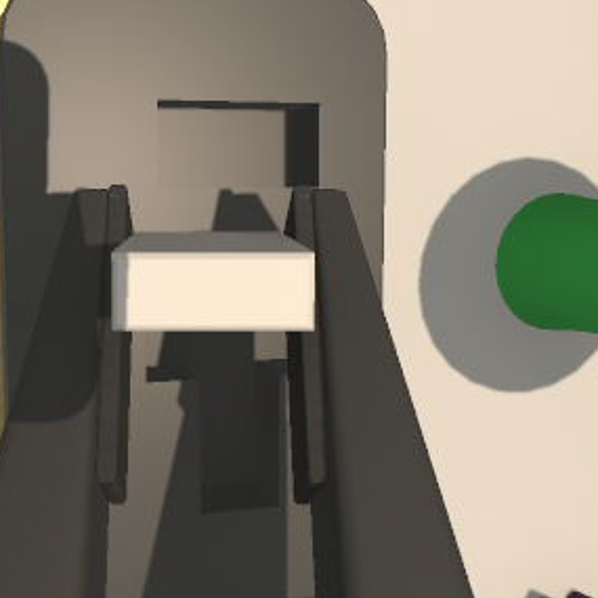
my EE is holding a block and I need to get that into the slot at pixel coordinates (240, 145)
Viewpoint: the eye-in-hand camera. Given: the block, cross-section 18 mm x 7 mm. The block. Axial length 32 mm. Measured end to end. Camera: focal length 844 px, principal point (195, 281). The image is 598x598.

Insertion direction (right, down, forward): [-0.25, -0.10, 0.96]
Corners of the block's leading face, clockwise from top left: (140, 236), (275, 236), (275, 283), (140, 283)
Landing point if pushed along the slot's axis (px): (197, 256)

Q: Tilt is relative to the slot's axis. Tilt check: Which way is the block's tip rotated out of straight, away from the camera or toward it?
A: The tip is rotated 14° away from the camera.

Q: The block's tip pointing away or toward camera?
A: away
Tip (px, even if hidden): (207, 260)

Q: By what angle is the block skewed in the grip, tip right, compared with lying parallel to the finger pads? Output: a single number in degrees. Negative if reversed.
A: 0

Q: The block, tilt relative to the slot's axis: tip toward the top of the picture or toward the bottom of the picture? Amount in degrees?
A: 1° up
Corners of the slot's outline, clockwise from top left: (156, 99), (319, 103), (318, 187), (157, 188)
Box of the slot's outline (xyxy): [156, 99, 319, 188]

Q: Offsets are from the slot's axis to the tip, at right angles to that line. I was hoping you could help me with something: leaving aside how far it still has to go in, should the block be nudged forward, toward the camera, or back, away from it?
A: back

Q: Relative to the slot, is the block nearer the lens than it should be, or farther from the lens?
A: Nearer
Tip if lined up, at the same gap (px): (253, 142)

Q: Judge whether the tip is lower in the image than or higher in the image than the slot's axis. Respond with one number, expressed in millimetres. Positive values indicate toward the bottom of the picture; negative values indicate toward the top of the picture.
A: 15
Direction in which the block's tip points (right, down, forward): [0.00, -0.12, 0.99]
